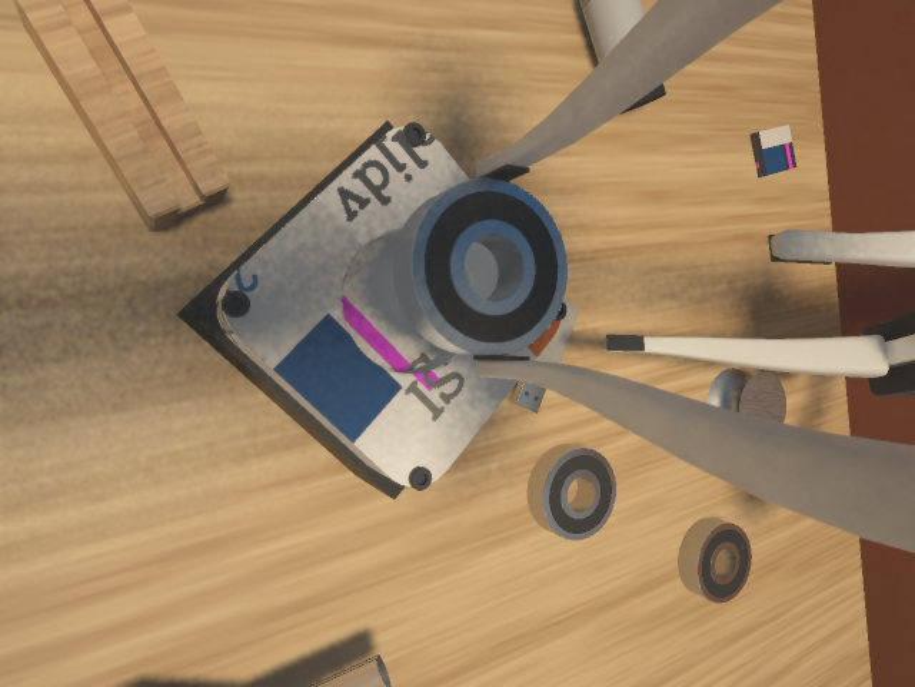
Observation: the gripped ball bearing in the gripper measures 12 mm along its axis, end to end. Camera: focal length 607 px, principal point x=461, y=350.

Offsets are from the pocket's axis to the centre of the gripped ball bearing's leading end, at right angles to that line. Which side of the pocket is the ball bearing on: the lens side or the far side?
the far side
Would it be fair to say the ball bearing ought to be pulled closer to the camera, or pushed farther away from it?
pulled
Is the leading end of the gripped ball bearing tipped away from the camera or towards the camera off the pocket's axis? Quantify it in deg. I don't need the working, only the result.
2.5° away
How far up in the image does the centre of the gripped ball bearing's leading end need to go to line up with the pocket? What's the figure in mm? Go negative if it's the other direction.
-4.8
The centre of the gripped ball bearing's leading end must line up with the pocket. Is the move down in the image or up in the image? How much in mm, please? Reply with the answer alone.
4.8 mm down
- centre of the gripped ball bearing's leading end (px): x=470, y=272
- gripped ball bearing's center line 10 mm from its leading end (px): x=489, y=268
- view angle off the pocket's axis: 23.1°
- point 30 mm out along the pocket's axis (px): x=461, y=294
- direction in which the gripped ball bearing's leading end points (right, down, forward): [-0.42, -0.03, 0.91]
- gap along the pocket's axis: 30.3 mm
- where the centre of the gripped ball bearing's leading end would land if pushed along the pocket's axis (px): x=421, y=283
